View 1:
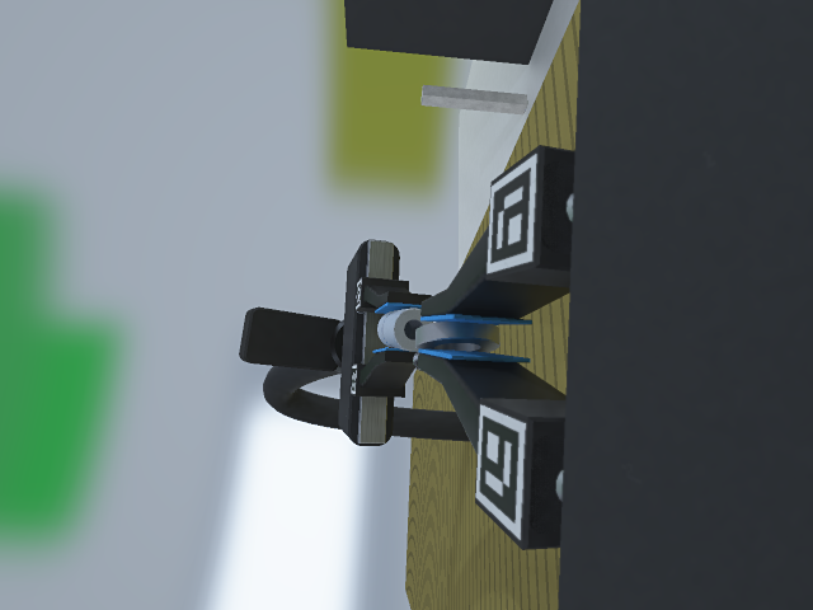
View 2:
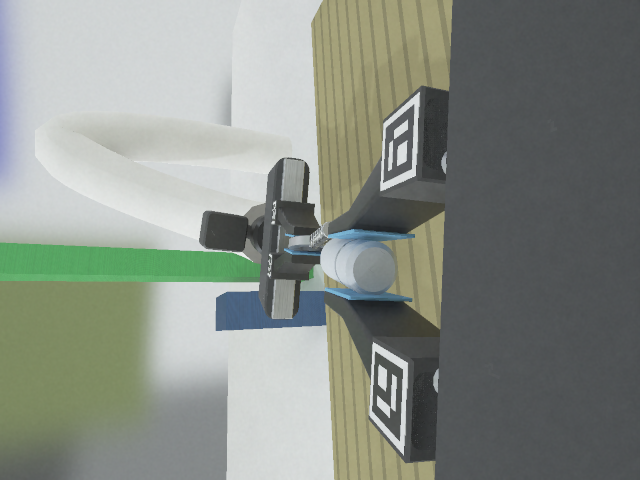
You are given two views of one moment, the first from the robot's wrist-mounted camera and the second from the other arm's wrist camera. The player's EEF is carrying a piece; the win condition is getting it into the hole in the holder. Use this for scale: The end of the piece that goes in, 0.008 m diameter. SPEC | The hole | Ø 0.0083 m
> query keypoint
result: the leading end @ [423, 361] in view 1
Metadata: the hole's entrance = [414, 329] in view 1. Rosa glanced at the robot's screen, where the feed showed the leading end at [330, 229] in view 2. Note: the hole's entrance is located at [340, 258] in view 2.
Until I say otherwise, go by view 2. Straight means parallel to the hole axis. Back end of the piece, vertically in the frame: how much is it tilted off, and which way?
14°, down

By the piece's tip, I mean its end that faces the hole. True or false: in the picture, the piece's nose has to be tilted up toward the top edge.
False

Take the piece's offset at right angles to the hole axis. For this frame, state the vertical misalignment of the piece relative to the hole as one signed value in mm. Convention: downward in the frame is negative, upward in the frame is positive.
+11.1 mm

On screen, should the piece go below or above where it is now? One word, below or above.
below
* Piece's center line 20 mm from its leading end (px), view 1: [440, 350]
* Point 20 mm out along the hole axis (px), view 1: [429, 330]
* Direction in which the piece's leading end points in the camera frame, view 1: [-0.24, 0.29, 0.93]
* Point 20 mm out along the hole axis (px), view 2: [328, 254]
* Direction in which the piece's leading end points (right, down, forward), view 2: [0.27, -0.19, -0.94]
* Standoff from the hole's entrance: 1.68 cm
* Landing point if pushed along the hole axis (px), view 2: [341, 230]
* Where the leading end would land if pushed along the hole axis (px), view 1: [411, 358]

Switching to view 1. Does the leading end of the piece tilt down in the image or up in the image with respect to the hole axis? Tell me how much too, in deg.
14 degrees down

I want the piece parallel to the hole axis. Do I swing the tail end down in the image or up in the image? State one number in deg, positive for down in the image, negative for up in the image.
14
